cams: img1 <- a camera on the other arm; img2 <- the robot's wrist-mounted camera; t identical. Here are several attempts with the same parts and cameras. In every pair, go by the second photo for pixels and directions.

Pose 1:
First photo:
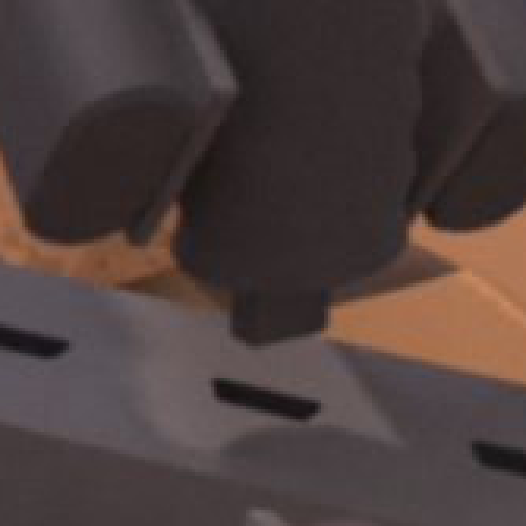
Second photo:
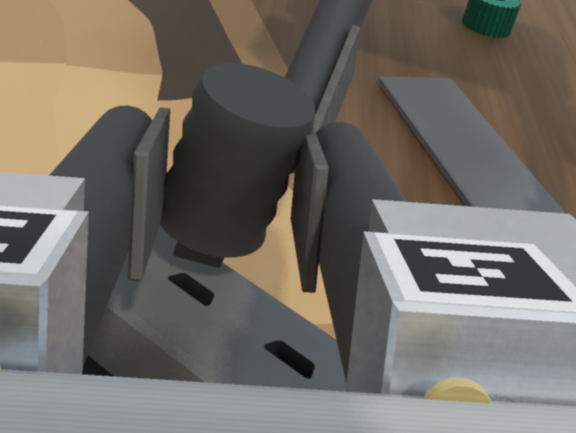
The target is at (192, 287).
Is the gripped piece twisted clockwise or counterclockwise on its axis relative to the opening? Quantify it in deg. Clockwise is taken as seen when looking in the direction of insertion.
Counterclockwise, 35 degrees
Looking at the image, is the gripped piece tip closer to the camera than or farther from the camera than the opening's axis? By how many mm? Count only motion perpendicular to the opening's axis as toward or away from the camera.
Farther, 0.2 mm
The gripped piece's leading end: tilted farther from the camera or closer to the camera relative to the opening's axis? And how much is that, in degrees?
Farther, 3 degrees
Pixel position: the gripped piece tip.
(197, 257)
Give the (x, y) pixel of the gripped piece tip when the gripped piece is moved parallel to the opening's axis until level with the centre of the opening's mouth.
(191, 286)

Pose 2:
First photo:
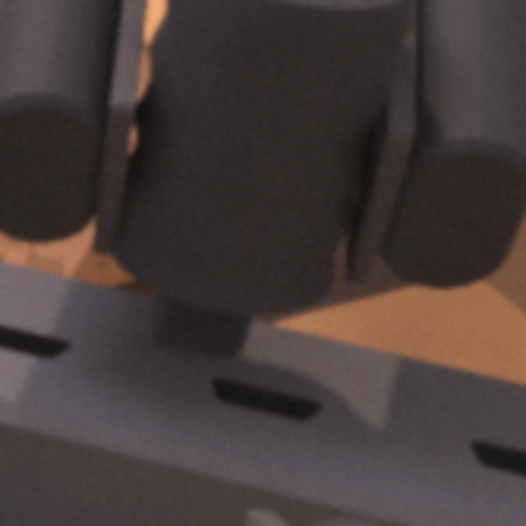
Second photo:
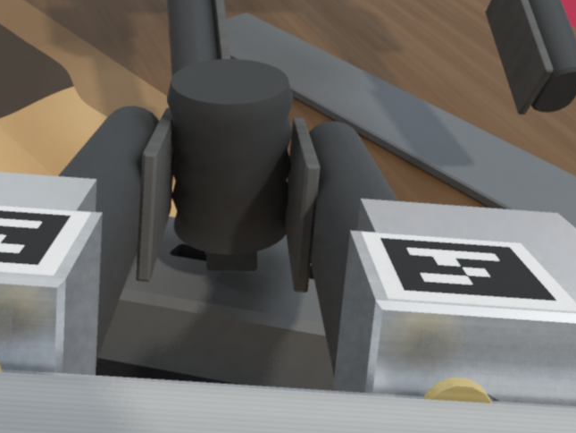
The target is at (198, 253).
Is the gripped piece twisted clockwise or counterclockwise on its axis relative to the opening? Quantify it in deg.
Counterclockwise, 10 degrees
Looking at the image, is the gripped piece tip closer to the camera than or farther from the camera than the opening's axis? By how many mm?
Closer, 5.9 mm
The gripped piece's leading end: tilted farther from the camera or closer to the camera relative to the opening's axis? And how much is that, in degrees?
Closer, 1 degree
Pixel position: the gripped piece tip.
(232, 266)
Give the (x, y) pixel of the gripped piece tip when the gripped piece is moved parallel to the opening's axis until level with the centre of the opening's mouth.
(231, 272)

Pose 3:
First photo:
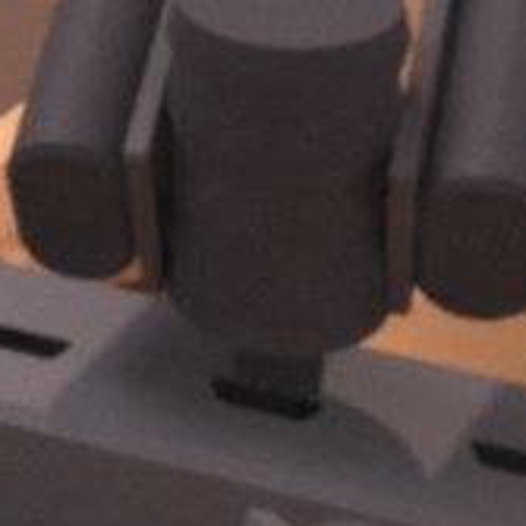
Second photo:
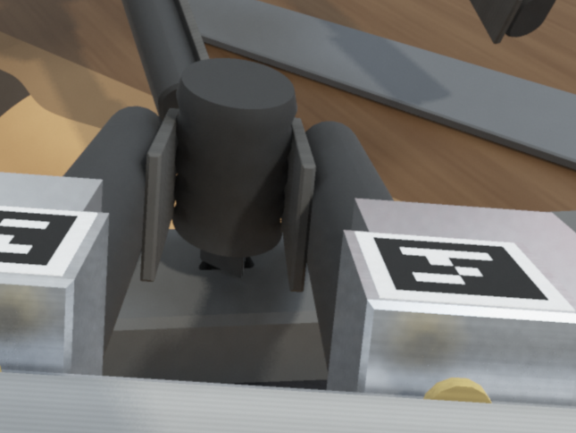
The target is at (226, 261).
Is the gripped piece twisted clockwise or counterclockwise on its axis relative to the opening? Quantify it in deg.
Clockwise, 30 degrees
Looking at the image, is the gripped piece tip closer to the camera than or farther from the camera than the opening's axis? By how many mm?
Closer, 2.1 mm
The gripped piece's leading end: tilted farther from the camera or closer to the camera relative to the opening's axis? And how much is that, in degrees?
Closer, 3 degrees
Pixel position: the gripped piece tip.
(223, 265)
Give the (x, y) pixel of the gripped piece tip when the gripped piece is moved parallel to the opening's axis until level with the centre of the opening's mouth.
(224, 269)

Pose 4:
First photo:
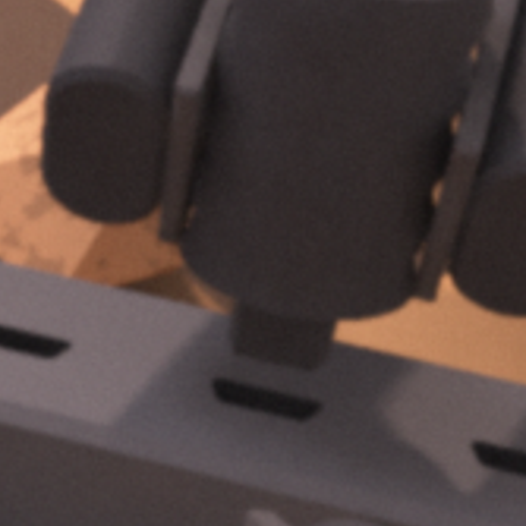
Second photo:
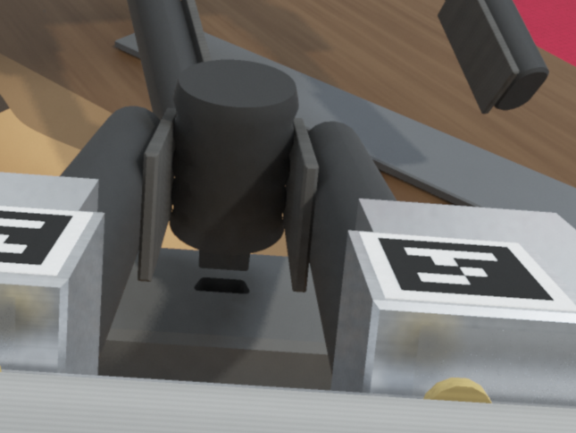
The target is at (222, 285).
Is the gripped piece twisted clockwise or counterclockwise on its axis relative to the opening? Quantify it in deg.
0 degrees
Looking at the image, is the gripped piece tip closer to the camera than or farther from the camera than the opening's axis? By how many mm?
0.0 mm
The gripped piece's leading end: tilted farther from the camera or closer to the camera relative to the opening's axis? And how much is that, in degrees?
0 degrees
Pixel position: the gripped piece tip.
(223, 265)
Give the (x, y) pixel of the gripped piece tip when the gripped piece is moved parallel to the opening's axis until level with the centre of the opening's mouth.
(222, 285)

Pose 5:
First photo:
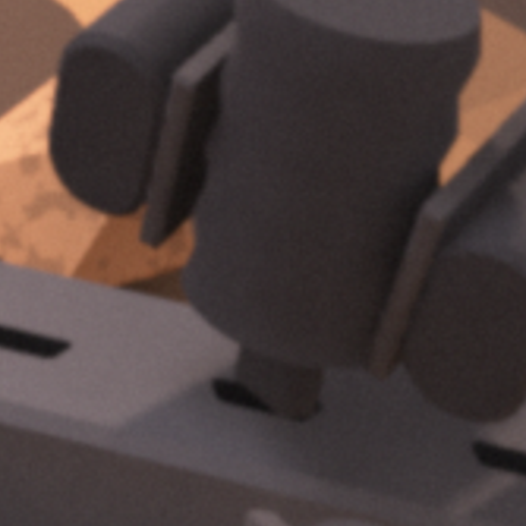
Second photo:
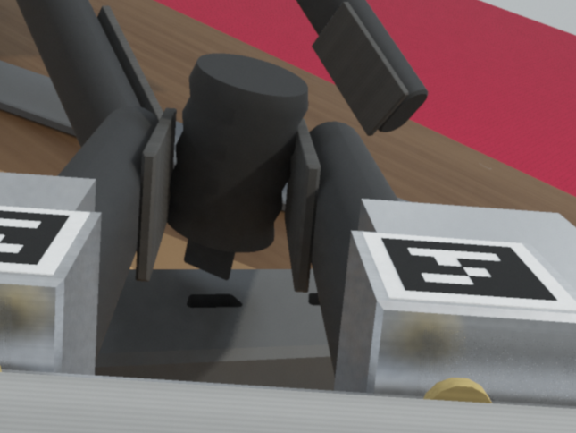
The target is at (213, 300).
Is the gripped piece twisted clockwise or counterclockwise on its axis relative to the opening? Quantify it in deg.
Clockwise, 41 degrees
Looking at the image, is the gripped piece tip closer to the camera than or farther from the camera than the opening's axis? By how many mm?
Farther, 4.3 mm
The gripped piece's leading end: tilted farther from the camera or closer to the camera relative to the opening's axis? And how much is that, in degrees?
0 degrees
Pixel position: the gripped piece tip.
(208, 268)
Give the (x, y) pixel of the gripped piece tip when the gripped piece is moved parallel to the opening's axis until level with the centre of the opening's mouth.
(204, 285)
